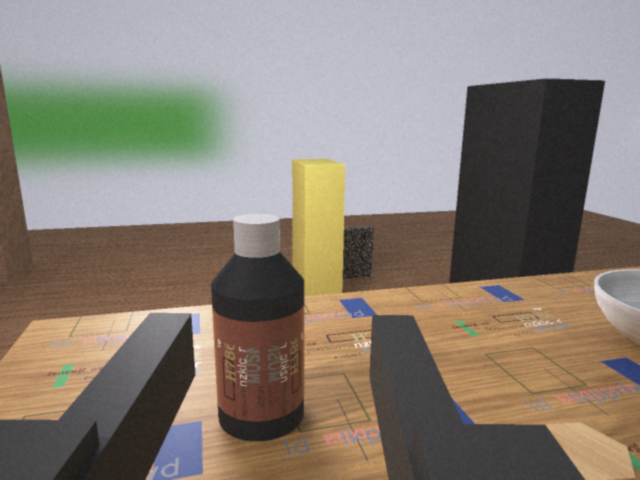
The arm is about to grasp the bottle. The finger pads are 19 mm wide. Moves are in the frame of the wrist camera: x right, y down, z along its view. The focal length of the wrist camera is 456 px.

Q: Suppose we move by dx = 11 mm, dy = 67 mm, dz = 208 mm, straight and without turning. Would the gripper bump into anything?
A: Yes
